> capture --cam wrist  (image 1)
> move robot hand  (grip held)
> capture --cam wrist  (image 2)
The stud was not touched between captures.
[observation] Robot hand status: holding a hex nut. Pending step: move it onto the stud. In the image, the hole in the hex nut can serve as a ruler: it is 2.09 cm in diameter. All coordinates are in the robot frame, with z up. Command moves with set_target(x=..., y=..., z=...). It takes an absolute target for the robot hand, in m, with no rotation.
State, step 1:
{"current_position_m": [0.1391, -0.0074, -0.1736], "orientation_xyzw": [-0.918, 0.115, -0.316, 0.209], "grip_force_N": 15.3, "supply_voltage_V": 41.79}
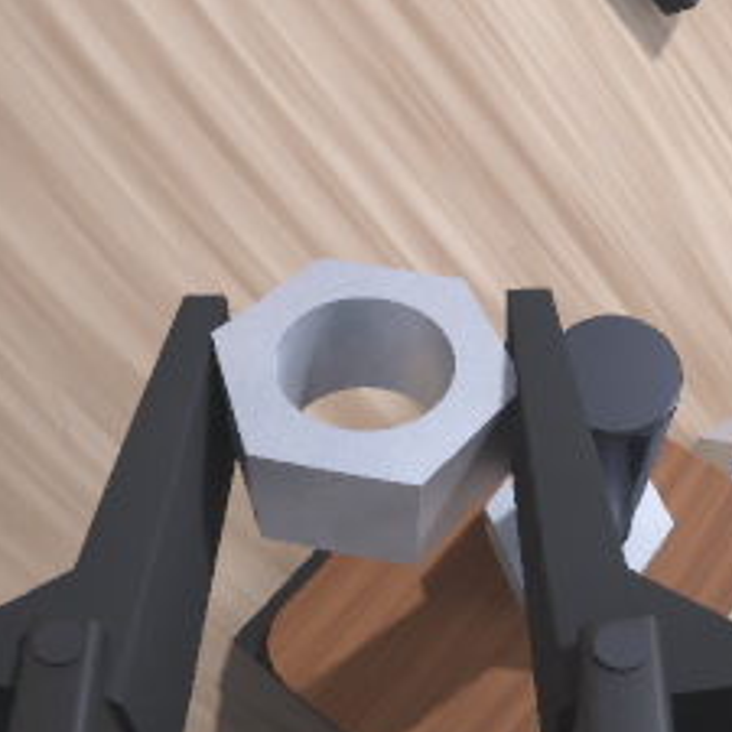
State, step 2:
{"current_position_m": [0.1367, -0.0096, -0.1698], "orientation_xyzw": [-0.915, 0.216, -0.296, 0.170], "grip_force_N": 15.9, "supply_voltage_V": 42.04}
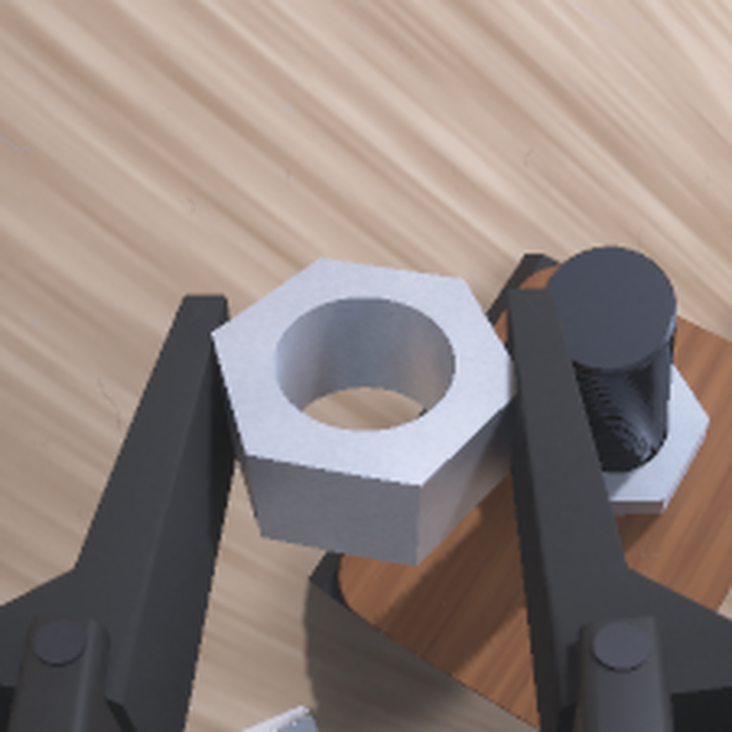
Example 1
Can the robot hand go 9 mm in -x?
set_target(x=0.1277, y=-0.0096, z=-0.1698)
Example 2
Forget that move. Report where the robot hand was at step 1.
[0.1391, -0.0074, -0.1736]
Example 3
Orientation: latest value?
[-0.915, 0.216, -0.296, 0.170]
